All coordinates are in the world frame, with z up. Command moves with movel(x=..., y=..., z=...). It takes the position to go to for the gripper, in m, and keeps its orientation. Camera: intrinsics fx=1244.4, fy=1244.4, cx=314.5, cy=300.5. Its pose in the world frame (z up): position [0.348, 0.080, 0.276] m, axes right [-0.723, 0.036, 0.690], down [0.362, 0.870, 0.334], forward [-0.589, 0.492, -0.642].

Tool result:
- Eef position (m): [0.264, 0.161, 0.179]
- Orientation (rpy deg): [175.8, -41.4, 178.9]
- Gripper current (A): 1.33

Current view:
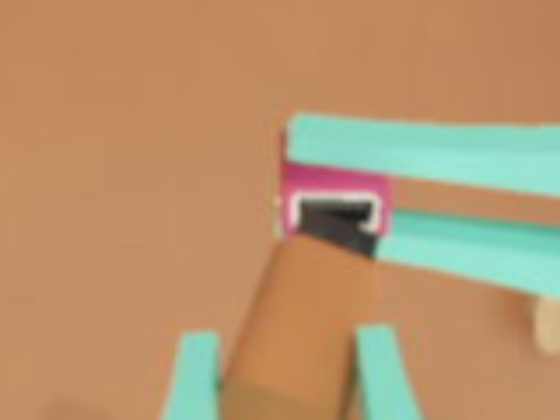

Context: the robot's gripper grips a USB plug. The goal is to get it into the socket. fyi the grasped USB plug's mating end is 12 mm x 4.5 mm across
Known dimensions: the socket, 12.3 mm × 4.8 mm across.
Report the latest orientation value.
[175.8, -41.4, 178.9]
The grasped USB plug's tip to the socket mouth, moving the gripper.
movel(x=0.251, y=0.167, z=0.165)
